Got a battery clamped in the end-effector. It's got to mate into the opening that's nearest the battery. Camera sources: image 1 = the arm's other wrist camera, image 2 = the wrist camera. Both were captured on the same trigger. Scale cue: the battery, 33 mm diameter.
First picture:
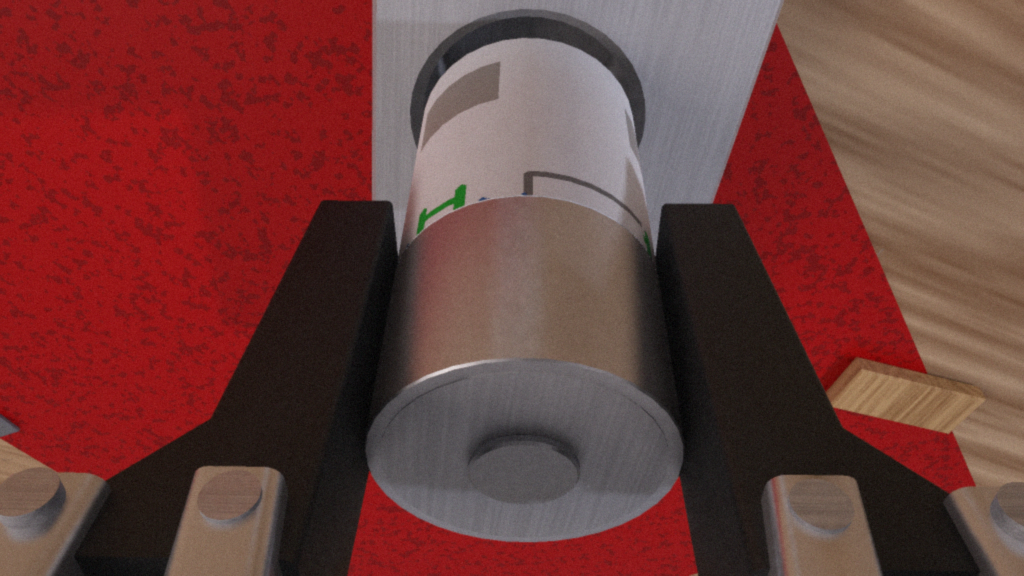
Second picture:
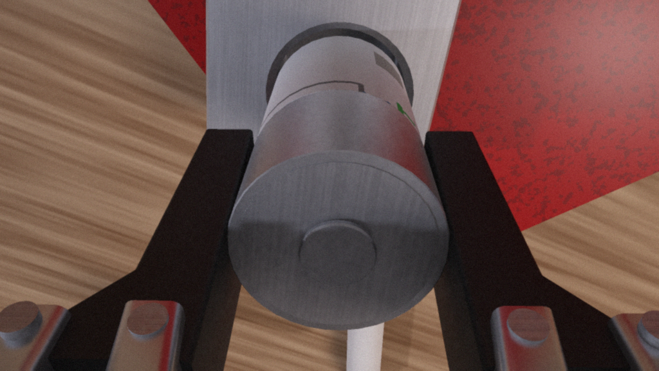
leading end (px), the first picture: (527, 134)
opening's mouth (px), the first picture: (527, 123)
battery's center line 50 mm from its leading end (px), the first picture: (524, 382)
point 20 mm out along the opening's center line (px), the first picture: (526, 196)
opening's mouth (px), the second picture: (339, 96)
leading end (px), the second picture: (339, 102)
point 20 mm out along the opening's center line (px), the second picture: (339, 131)
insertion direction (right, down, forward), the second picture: [0.02, -0.53, 0.85]
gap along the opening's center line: 3.4 mm
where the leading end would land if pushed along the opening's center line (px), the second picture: (339, 96)
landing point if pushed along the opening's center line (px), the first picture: (527, 123)

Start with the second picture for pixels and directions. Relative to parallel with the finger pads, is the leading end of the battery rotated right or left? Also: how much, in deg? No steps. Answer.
0°

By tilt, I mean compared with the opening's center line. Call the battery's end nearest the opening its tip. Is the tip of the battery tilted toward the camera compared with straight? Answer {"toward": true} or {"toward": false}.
{"toward": false}

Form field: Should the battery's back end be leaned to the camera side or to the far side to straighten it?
The back end should be leaned 2° to the far side.
